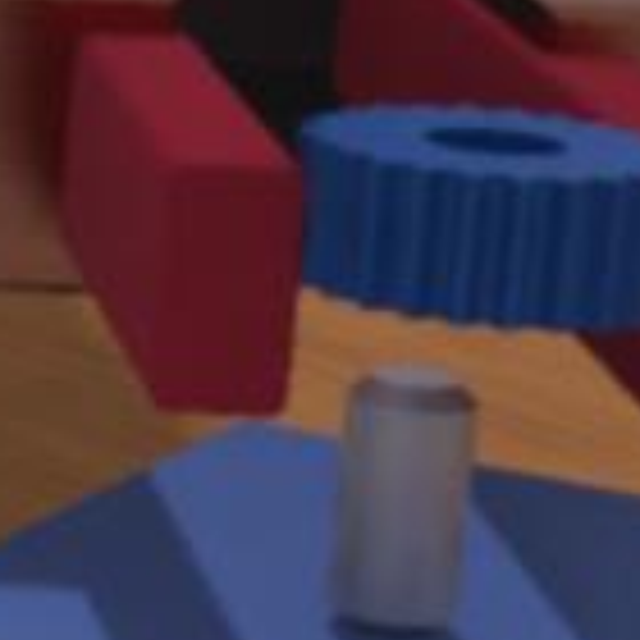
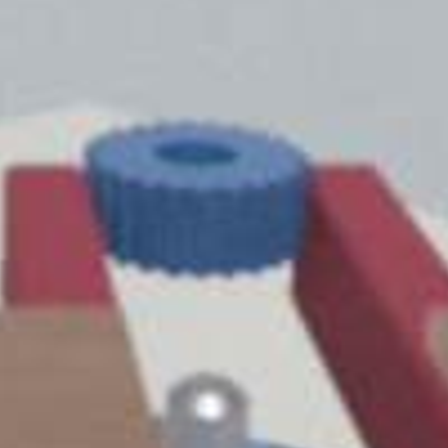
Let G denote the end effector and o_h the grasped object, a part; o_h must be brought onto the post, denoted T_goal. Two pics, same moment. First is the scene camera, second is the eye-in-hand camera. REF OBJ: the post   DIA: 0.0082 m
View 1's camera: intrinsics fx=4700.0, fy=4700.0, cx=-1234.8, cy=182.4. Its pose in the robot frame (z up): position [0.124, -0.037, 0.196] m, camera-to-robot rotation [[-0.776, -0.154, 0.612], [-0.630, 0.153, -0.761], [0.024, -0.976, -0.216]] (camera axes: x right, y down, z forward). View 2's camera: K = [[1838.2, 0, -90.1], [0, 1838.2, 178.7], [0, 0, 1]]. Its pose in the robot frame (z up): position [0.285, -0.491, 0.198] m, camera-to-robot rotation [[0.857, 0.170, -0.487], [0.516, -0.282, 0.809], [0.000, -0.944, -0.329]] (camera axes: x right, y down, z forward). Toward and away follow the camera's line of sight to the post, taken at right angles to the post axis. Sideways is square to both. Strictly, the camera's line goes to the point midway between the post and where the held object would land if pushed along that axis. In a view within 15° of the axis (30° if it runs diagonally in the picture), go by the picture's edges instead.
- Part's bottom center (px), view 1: (479, 287)
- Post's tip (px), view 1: (415, 376)
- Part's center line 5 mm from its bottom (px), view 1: (487, 208)
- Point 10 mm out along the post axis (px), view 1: (430, 227)
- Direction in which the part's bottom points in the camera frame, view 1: [-0.02, 0.98, 0.22]
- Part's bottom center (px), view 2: (190, 238)
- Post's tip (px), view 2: (208, 384)
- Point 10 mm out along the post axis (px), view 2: (213, 289)
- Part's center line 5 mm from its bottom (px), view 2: (193, 192)
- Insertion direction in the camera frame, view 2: [0.00, 0.94, 0.33]
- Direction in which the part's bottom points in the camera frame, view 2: [0.00, 0.94, 0.33]
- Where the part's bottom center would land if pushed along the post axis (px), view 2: (186, 322)
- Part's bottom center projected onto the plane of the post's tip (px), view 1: (463, 437)
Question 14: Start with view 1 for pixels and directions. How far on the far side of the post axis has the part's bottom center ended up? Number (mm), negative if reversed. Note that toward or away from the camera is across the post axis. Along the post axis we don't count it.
-15
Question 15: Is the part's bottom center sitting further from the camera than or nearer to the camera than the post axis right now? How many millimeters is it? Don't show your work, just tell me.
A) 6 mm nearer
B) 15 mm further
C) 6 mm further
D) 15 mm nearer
D
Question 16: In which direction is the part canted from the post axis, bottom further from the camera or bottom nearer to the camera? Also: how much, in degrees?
0 degrees
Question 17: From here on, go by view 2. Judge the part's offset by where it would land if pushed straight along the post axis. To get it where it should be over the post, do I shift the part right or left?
right
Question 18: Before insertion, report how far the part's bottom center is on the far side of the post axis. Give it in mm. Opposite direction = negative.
15
